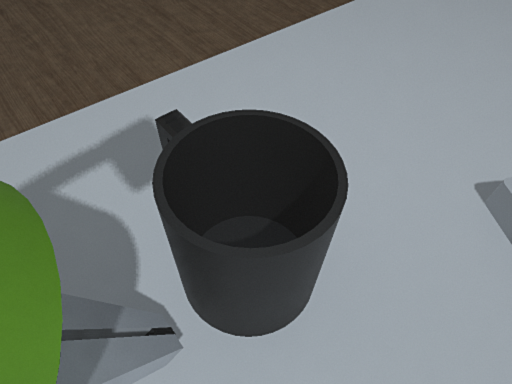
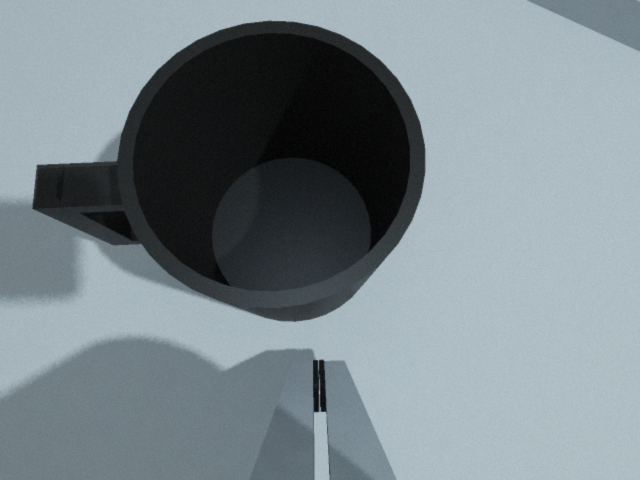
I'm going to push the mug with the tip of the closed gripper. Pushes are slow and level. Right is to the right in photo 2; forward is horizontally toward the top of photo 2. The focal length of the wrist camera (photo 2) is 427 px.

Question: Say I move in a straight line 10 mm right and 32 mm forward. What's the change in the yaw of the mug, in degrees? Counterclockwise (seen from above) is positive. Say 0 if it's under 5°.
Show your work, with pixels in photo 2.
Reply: The push goes from (318, 372) to (346, 279).
In photo 2, it goes mostly up.
The center of mass is at (267, 210). Projected to the push's height, it's at (272, 225).
The push's line passes right of the center of mass.
Pushing up, right of the center of mass, turns it counterclockwise.
Answer: 17
